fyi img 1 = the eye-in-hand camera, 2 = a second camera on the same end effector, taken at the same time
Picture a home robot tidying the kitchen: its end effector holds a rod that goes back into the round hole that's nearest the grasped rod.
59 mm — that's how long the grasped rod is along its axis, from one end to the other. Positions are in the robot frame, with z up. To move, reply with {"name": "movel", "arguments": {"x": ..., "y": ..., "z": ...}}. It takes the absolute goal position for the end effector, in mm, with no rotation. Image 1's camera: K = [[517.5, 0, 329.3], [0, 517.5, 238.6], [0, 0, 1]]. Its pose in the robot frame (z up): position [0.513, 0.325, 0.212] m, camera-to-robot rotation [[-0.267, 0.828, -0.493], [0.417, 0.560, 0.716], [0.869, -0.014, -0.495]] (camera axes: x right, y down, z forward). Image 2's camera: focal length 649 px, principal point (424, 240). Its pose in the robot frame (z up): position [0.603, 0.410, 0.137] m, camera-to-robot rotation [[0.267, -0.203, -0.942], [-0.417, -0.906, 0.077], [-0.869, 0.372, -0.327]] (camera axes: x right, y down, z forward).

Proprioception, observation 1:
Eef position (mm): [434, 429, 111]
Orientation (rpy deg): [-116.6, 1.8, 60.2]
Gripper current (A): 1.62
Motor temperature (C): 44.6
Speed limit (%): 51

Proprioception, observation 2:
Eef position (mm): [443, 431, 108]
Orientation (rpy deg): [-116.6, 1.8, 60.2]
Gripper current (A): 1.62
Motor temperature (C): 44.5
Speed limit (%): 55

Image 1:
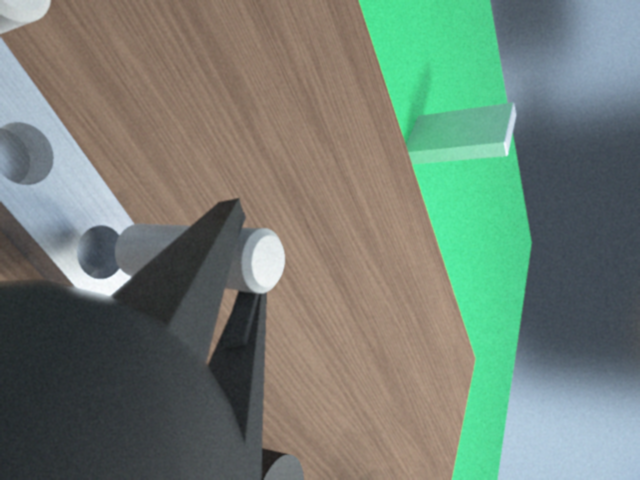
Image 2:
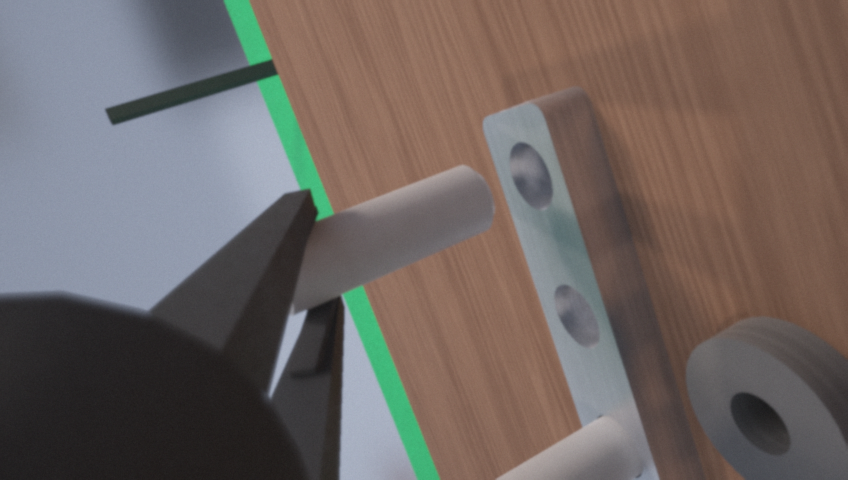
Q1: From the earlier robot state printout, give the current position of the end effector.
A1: [443, 431, 108]
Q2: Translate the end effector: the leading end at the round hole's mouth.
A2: {"name": "movel", "arguments": {"x": 444, "y": 430, "z": 92}}
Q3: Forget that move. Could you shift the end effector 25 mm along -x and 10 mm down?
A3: {"name": "movel", "arguments": {"x": 418, "y": 431, "z": 98}}
